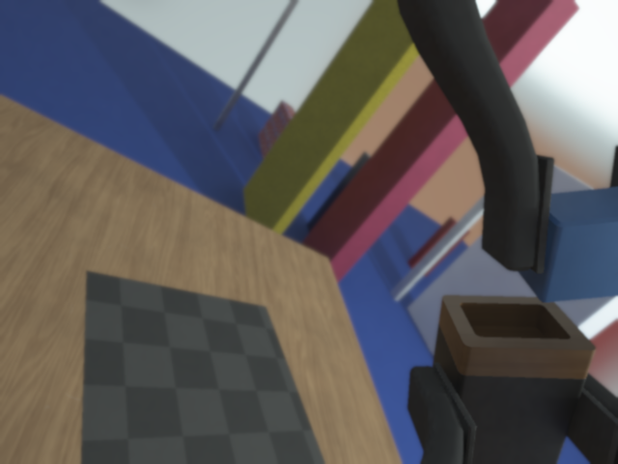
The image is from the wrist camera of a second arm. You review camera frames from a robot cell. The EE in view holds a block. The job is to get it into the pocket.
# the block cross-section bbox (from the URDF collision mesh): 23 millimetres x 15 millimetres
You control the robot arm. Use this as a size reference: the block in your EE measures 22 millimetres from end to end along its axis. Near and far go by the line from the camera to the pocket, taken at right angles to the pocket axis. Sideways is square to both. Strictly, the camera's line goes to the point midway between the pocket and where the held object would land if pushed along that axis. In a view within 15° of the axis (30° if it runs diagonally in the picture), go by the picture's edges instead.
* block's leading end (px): [572, 281]
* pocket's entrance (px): [511, 319]
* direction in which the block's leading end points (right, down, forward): [0.11, 0.86, 0.50]
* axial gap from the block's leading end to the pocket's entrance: 12 mm
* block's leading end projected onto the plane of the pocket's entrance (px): [560, 320]
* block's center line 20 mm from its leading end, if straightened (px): [593, 207]
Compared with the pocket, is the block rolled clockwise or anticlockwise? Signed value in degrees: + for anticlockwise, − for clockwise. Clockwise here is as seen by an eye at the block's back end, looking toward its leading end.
2.7
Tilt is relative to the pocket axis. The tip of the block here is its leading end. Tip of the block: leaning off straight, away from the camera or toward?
Away
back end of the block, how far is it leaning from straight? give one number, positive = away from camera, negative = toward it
-9.5°
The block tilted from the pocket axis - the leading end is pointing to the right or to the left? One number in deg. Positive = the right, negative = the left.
1.2
